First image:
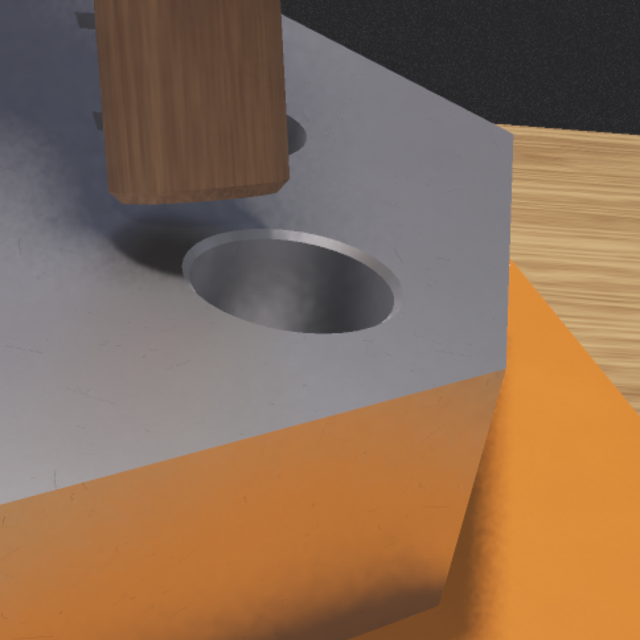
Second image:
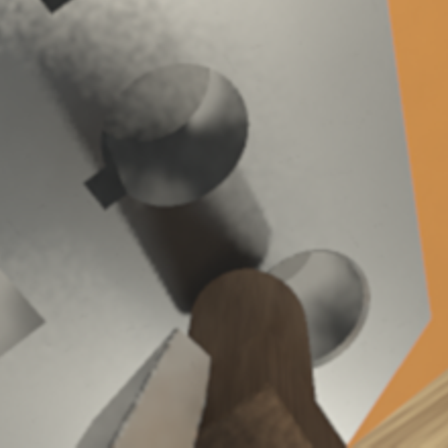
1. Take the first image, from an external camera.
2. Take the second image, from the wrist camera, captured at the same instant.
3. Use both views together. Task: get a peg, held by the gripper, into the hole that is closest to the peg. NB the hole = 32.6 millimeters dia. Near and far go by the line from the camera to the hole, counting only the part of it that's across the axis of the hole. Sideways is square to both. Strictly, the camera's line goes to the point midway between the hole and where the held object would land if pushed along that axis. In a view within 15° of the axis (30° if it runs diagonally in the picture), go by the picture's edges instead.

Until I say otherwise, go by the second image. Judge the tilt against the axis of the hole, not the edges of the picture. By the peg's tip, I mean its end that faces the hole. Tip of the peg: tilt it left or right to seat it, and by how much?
Left by 9°
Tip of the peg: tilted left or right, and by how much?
Right by 9°
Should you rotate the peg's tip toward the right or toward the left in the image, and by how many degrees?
Toward the left, 9°
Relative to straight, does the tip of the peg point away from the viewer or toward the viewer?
away
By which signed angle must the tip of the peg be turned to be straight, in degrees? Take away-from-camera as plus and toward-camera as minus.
-21°
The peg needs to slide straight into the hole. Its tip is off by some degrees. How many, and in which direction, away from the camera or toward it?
21 degrees, away from the camera.
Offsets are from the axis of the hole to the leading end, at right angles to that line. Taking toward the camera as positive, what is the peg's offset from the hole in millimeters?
11.7 mm
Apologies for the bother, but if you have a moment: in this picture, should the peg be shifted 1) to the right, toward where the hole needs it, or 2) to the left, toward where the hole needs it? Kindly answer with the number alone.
1
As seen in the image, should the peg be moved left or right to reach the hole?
Right
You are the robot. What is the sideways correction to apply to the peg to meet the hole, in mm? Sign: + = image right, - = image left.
+14.9 mm
